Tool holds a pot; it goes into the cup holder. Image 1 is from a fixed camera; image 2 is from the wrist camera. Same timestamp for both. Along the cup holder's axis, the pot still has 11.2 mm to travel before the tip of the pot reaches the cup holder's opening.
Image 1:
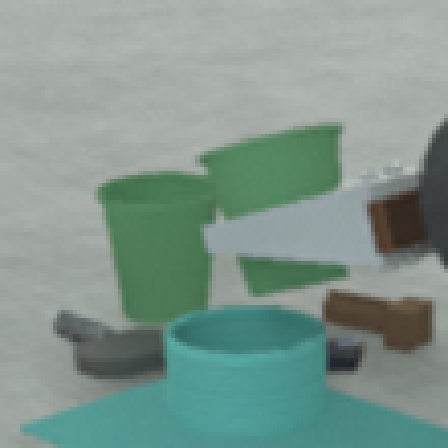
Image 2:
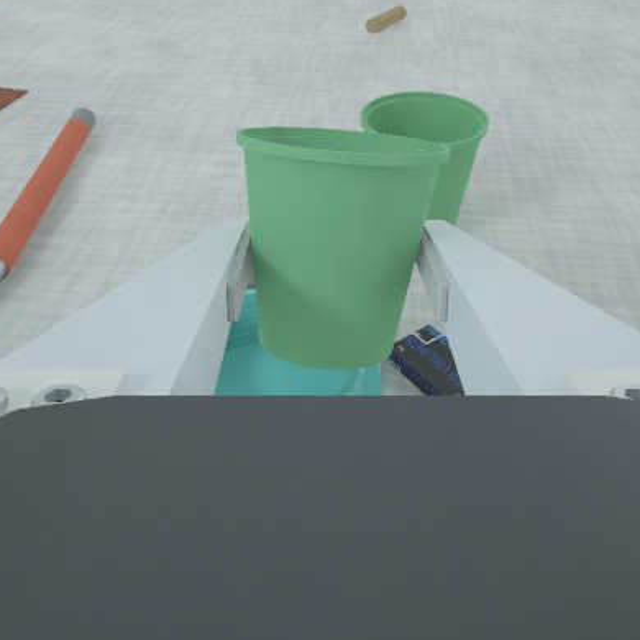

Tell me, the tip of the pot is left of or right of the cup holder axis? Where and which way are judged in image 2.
right

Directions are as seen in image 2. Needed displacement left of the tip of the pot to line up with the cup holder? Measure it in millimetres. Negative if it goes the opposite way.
13.6

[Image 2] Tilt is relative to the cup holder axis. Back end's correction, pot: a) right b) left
b

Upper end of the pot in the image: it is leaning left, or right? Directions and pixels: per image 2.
right

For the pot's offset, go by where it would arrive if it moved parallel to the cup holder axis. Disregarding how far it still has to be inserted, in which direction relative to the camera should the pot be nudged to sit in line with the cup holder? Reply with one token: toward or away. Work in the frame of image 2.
away

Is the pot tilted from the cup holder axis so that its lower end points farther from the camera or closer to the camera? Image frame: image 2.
closer

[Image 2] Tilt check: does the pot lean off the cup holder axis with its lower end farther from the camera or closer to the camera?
closer
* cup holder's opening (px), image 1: (244, 329)
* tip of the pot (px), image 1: (300, 288)
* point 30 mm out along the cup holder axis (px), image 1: (241, 230)
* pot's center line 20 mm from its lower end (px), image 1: (286, 221)
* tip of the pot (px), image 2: (325, 340)
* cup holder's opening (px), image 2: (265, 349)
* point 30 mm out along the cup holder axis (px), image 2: (259, 246)
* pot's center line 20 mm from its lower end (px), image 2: (333, 252)
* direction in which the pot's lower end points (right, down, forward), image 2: [-0.08, 0.98, 0.21]
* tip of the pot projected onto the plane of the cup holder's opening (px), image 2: (325, 377)
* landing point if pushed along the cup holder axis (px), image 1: (301, 324)

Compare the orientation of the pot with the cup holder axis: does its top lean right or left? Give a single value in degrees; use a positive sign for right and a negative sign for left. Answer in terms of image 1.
-10.2

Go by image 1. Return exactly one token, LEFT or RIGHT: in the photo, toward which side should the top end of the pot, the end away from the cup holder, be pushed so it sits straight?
RIGHT

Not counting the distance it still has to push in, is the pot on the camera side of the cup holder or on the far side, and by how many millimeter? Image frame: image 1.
On the far side, 2.9 mm.

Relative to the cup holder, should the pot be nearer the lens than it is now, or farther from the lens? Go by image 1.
Nearer
